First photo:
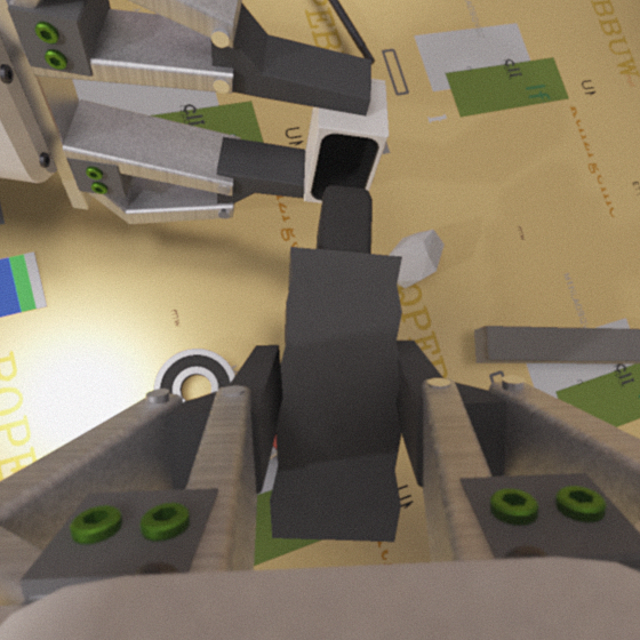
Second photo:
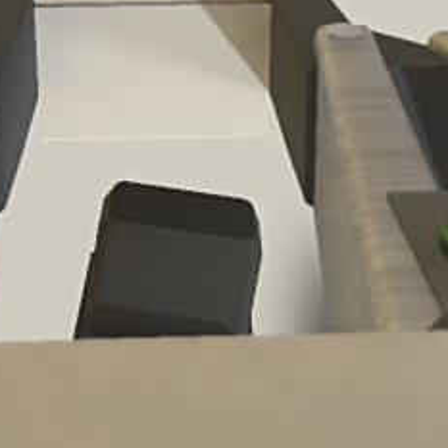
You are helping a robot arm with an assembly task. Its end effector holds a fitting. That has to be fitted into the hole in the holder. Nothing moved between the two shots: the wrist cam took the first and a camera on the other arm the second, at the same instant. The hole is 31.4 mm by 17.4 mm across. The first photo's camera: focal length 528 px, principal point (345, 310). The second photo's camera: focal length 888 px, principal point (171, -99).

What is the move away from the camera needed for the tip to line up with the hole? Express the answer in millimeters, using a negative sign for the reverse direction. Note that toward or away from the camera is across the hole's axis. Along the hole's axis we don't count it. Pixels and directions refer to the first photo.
5

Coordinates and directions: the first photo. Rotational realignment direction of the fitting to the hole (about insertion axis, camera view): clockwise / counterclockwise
clockwise

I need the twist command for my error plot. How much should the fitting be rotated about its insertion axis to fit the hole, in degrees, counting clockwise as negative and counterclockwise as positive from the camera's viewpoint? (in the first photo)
-3.8°

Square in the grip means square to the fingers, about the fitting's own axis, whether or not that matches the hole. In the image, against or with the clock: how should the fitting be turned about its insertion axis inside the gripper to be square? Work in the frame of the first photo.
against the clock

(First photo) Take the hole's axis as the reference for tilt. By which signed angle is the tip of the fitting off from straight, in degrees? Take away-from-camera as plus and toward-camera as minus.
-8.2°

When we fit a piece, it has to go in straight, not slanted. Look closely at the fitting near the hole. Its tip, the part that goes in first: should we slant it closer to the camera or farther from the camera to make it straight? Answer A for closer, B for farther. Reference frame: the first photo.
B
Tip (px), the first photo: (343, 209)
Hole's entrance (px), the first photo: (343, 171)
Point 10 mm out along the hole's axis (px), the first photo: (343, 195)
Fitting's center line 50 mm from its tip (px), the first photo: (336, 369)
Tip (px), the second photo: (183, 209)
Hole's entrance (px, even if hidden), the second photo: (154, 107)
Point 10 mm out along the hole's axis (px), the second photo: (155, 159)
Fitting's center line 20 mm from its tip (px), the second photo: (167, 307)
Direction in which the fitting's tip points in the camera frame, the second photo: [0.14, -0.96, -0.23]
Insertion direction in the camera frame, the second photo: [-0.01, -0.97, -0.25]
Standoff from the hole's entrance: 19 mm
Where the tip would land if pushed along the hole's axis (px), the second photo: (182, 108)
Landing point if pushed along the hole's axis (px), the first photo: (343, 161)
